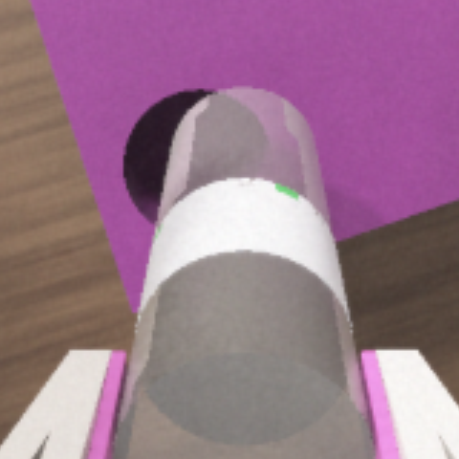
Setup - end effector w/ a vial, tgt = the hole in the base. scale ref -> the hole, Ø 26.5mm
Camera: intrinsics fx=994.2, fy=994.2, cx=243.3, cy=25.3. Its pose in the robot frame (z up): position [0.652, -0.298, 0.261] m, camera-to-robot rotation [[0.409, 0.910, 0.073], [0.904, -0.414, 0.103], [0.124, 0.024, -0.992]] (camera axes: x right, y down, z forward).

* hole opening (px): [198, 164]
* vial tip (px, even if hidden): [243, 154]
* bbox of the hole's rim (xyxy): [123, 89, 272, 238]
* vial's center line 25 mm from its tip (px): [243, 219]
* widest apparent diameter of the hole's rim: 151 px
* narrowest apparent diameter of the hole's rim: 147 px
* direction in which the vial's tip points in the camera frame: [0.00, -0.24, 0.97]
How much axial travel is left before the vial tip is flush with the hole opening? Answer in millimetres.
Hard to tell when looking along the axis: probably 0 to 14 mm. A side view would help.
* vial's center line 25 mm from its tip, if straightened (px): [265, 181]
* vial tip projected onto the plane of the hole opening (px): [236, 145]
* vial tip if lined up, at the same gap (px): [203, 174]
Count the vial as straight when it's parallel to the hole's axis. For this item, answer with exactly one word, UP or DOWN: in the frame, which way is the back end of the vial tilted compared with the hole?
DOWN
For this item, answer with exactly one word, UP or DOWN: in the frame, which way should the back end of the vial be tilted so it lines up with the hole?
UP
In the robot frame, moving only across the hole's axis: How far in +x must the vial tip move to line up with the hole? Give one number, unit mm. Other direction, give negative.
0.2
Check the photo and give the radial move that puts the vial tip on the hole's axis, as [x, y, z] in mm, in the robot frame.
[0.2, -7.5, 0.0]
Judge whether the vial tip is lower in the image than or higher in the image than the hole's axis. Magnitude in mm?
higher, 3.2 mm
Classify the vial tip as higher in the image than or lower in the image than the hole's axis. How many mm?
higher, 3.2 mm
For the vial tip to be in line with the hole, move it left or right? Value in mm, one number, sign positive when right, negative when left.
-6.7
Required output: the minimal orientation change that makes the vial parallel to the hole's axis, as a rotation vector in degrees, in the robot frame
[-12, -9, 0]
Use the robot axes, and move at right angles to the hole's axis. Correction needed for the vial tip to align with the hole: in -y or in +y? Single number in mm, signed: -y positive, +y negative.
7.5
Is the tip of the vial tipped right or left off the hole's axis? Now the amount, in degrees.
right, 7°
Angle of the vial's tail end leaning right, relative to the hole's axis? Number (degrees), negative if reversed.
-7
